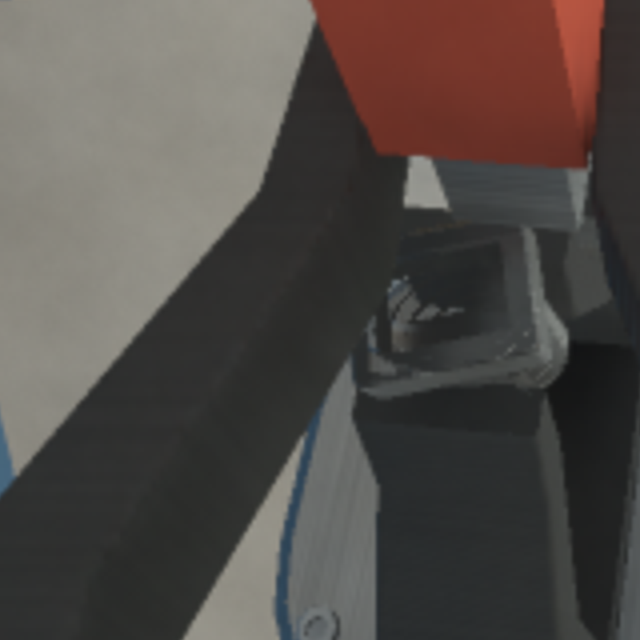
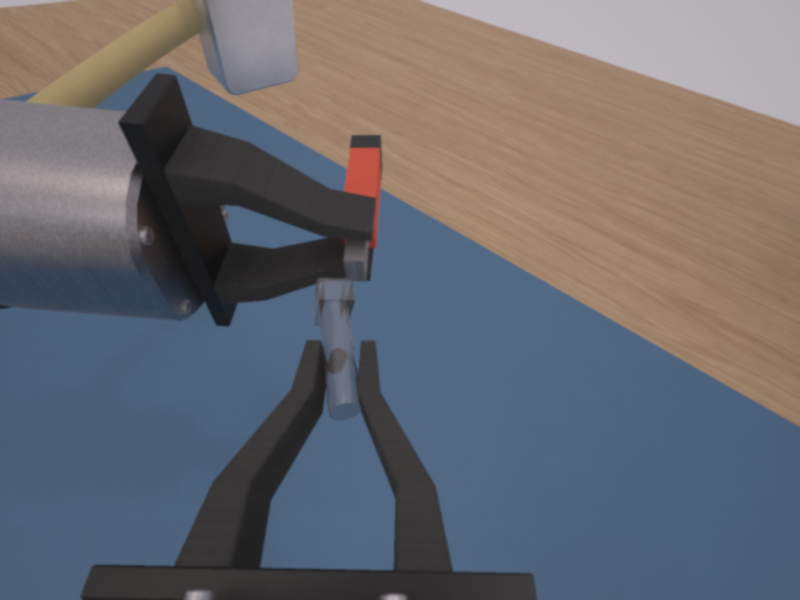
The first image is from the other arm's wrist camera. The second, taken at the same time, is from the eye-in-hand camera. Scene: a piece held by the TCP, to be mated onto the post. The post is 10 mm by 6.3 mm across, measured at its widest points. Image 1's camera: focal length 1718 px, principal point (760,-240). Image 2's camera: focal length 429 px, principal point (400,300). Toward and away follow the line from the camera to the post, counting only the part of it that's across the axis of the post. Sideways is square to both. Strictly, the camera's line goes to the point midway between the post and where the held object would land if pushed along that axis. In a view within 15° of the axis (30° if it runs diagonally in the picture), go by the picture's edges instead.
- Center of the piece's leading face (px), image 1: (439,298)
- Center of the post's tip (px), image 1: (523,188)
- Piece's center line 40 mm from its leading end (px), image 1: (503,356)
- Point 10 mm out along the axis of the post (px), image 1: (536,235)
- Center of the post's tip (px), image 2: (355,271)
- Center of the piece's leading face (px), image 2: (331,292)
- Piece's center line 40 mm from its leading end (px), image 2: (344,407)
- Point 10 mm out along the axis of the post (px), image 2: (352,296)
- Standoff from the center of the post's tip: 4 mm
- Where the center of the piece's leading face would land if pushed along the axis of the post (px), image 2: (332,282)
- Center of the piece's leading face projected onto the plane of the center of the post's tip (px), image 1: (431,279)

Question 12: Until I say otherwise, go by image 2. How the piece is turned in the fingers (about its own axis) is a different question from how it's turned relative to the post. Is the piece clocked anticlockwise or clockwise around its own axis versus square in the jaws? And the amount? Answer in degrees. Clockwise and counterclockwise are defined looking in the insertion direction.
Clockwise, 16.6°

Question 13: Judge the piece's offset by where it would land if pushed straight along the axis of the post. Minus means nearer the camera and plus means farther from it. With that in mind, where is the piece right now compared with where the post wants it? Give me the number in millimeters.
+7 mm

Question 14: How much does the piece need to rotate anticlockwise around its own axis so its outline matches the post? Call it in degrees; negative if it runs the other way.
+16.5

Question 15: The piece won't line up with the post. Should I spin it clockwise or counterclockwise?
Spin it 16.5° counterclockwise.

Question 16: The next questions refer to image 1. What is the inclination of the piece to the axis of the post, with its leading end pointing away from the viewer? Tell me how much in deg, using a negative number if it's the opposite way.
-11.0

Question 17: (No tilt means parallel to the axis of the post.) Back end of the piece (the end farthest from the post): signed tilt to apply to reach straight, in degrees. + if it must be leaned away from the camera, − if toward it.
-11.0°

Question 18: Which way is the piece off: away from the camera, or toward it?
toward

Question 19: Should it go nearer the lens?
No
